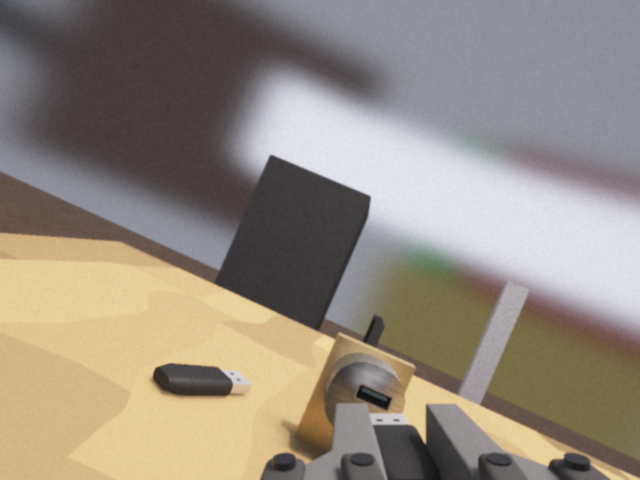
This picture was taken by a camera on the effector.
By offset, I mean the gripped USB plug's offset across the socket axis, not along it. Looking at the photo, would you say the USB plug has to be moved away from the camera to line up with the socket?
No
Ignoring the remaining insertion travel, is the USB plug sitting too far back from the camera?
Yes.
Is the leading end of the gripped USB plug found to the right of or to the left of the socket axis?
Right
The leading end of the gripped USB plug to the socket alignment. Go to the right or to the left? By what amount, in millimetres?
1.0 mm left
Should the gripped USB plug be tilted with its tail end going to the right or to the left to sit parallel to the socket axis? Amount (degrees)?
0°
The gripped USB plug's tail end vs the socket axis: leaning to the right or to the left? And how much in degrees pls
0°
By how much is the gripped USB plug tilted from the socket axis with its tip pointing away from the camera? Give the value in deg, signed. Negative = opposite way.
0
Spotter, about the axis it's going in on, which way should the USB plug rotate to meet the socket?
Clockwise
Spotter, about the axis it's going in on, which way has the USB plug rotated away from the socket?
Counterclockwise
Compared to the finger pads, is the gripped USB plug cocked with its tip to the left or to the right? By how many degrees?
0°
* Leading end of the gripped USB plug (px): [385, 420]
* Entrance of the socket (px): [373, 397]
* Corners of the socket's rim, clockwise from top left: [360, 384], [392, 398], [387, 410], [355, 396]
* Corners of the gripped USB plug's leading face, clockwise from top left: [366, 413], [403, 413], [403, 427], [366, 427]
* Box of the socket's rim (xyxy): [355, 384, 392, 410]
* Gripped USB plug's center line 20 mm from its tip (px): [396, 448]
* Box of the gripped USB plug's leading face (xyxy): [366, 413, 403, 427]
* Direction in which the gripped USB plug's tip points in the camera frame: [-0.01, 0.01, 1.00]
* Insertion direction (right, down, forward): [0.00, 0.00, 1.00]
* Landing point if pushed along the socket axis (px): [378, 402]
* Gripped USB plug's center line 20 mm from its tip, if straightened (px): [395, 448]
